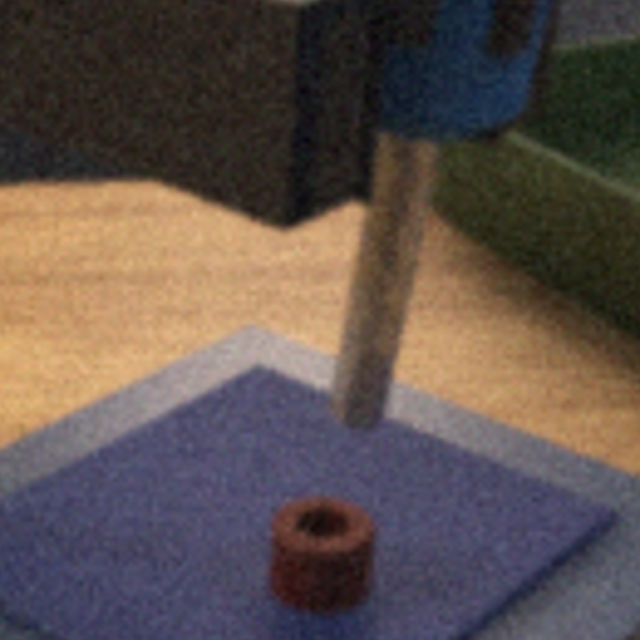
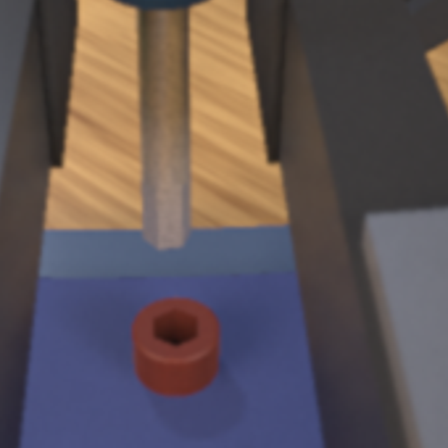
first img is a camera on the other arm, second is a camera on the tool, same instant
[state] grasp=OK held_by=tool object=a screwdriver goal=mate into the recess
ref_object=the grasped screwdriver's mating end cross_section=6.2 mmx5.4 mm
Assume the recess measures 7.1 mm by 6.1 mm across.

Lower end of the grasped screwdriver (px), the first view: (355,415)
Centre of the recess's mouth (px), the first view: (323,523)
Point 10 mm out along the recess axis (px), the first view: (326,447)
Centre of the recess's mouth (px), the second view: (175,327)
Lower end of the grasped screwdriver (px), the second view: (167,238)
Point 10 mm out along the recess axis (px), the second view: (175,280)
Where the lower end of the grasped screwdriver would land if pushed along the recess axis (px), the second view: (168,310)
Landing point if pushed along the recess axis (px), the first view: (349,530)

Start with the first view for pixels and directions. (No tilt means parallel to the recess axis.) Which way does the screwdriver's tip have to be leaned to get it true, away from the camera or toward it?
Toward

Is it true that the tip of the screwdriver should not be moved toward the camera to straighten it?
No

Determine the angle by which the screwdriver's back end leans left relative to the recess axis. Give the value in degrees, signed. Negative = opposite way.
-7

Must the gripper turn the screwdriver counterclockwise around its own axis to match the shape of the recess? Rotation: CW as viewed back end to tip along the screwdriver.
Yes

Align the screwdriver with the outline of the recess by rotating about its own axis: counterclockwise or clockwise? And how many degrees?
Counterclockwise, 21°

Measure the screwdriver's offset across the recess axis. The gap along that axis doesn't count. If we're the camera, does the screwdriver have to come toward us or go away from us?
away from us

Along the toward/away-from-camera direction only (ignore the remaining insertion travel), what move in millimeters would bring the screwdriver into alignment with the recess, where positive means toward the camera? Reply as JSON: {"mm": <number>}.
{"mm": -1}
